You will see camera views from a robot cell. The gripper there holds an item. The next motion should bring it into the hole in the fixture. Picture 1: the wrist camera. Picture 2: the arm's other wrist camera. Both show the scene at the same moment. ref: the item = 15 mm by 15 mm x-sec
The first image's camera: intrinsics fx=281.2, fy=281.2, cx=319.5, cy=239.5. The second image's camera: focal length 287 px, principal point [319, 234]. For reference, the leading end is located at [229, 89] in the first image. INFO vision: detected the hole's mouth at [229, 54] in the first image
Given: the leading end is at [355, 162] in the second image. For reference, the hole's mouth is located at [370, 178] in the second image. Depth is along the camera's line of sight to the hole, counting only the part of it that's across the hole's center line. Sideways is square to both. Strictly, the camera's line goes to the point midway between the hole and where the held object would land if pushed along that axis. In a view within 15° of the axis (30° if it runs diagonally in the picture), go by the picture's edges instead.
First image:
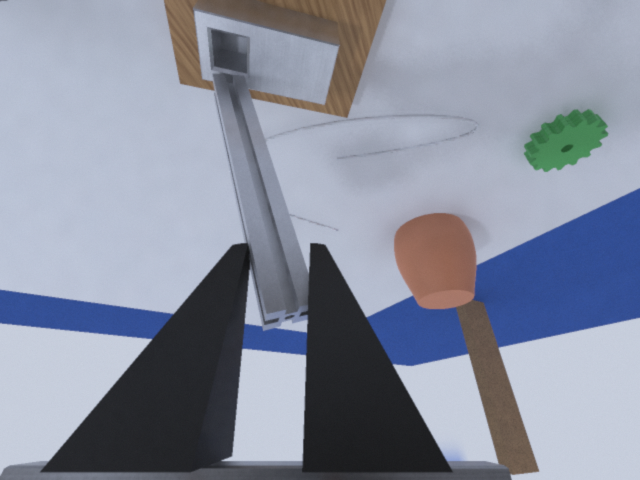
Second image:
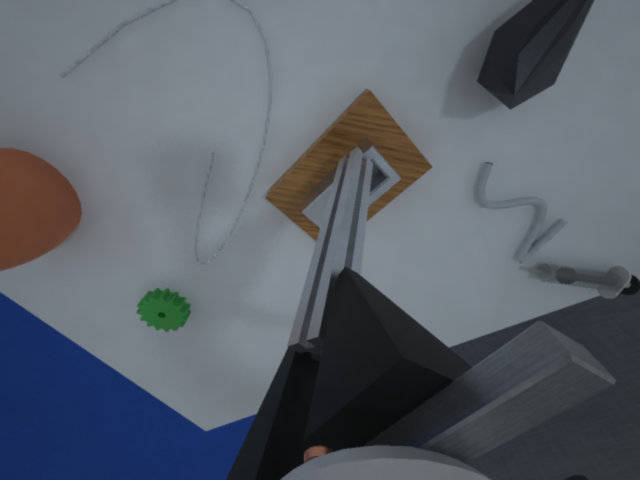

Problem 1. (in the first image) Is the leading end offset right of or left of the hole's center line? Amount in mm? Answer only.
4.8 mm right
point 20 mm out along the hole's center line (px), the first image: [221, 76]
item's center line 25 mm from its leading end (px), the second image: [351, 184]
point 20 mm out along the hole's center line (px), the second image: [376, 189]
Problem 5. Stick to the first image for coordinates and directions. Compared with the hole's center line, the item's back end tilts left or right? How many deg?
16.2° right
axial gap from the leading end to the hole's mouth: 2.7 mm
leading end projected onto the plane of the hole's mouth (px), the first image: [230, 86]
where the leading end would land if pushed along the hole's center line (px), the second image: [355, 161]
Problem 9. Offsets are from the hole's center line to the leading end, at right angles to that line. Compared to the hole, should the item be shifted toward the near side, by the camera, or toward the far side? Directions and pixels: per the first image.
Toward the near side, 15.0 mm.
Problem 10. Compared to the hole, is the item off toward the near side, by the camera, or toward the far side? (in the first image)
Toward the far side, 15.0 mm.
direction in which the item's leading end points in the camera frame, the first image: [-0.31, -0.82, 0.49]
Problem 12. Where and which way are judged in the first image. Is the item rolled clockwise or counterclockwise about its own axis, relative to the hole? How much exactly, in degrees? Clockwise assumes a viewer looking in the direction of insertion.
0.7° clockwise
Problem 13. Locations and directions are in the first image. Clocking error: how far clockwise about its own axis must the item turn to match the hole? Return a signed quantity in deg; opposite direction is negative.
-0.7
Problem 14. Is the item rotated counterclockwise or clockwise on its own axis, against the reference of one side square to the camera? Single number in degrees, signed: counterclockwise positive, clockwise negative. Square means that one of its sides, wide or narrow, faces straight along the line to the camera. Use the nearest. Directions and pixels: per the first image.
-12.3
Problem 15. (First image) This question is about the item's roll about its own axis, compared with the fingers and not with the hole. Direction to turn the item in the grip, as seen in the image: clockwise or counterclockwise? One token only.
counterclockwise
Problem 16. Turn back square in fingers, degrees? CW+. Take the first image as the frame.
-13.4°
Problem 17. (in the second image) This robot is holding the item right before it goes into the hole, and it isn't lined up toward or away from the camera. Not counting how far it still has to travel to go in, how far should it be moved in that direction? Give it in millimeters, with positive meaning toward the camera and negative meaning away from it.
-15.2 mm
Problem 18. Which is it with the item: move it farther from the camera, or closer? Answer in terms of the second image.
Move it farther from the camera, 15.2 mm.
